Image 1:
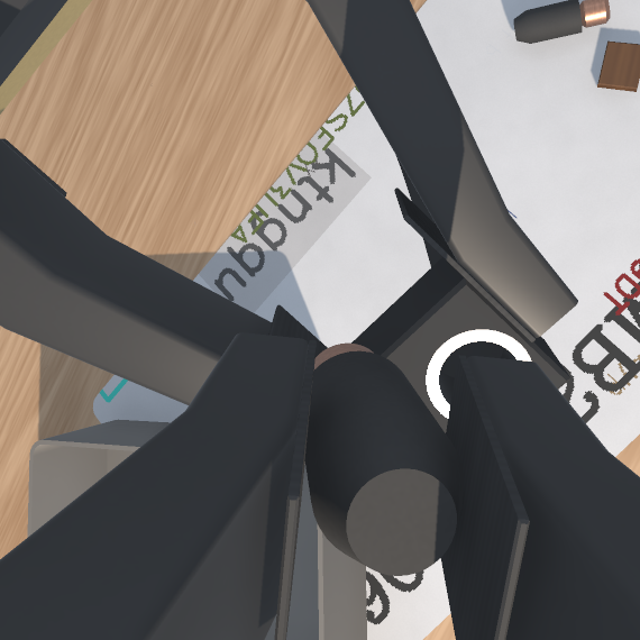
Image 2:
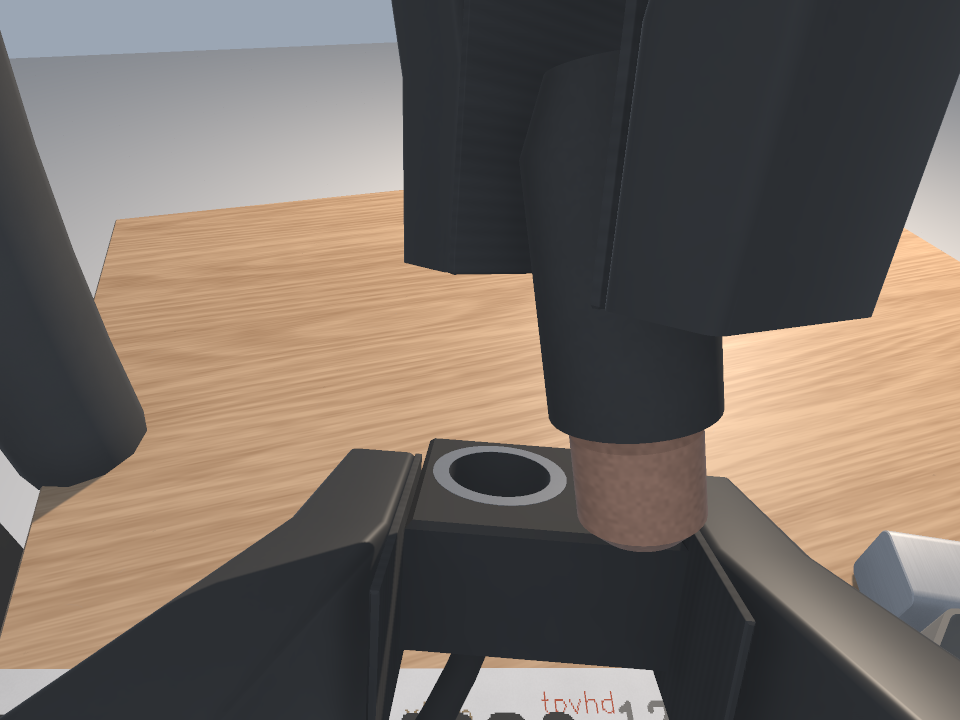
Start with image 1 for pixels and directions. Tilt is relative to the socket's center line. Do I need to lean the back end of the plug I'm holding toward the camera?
No.
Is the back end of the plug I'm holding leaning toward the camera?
Yes.
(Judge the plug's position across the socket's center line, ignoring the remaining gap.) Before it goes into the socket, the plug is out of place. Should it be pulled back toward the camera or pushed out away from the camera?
Pushed out
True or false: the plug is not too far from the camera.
True
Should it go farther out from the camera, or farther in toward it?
Farther out from the camera, 6.3 mm.
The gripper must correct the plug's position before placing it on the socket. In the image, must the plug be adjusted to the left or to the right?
To the right
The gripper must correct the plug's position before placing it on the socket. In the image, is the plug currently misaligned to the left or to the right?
To the left
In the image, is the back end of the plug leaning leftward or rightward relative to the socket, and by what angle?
Rightward, 9°
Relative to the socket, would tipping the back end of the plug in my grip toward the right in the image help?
No
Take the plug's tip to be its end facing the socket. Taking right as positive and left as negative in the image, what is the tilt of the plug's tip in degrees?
-9°
